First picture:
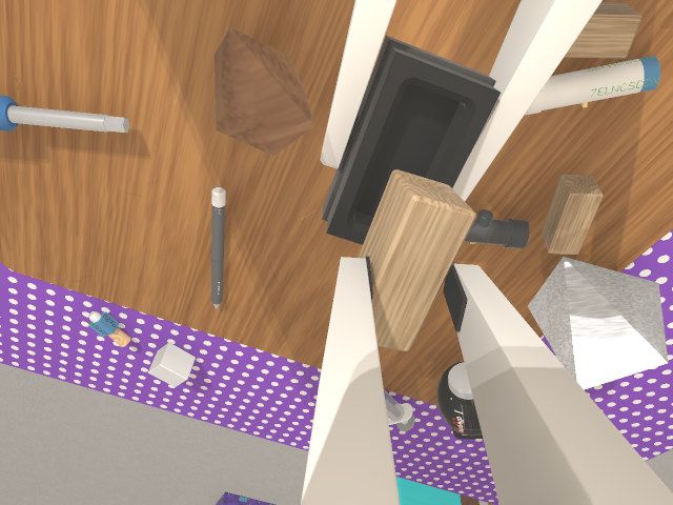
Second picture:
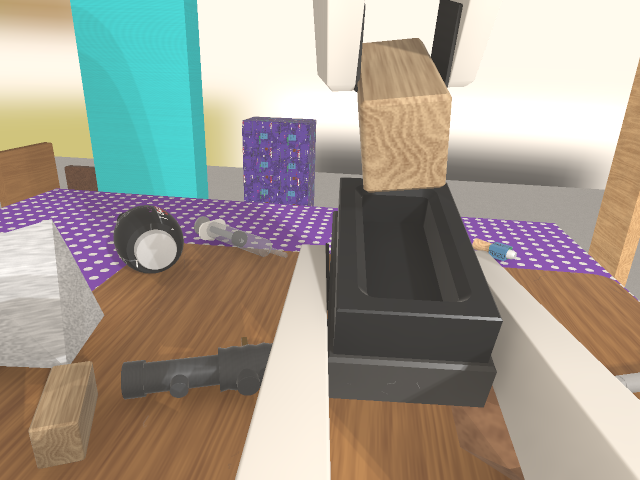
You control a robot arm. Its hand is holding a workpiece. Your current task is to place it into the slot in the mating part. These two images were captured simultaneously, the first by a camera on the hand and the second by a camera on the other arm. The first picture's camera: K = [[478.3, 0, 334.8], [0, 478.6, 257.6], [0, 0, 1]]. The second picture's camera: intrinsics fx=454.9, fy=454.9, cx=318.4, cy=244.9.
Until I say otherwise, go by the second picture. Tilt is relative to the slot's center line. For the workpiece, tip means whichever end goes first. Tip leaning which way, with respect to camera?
Away from the camera.
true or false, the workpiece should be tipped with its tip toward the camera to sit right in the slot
true
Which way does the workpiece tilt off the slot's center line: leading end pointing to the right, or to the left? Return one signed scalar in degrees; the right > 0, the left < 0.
7
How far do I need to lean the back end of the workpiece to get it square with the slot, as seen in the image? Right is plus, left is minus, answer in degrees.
7°
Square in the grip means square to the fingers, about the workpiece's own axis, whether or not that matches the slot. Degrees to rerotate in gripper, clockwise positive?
-15°
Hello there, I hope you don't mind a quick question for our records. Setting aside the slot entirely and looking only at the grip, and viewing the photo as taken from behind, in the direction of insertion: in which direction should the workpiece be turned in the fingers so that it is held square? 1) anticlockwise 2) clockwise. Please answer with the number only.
1
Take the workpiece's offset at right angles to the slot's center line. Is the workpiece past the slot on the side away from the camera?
Yes
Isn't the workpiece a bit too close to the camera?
No
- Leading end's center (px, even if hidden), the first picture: (392, 245)
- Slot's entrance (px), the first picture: (407, 168)
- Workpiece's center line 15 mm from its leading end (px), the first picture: (406, 272)
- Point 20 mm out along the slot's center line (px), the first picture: (416, 195)
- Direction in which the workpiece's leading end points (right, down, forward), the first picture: [-0.13, -0.48, 0.87]
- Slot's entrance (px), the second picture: (403, 232)
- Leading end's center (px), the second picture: (395, 147)
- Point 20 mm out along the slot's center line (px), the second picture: (416, 150)
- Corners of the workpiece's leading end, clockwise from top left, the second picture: (361, 118), (416, 113), (441, 187), (368, 192)
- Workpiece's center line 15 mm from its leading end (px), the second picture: (395, 87)
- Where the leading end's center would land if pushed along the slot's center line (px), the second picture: (389, 194)
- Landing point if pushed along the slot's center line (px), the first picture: (388, 225)
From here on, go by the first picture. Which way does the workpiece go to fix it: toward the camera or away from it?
Toward the camera, 16.0 mm.
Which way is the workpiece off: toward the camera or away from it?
Away from the camera, 16.0 mm.
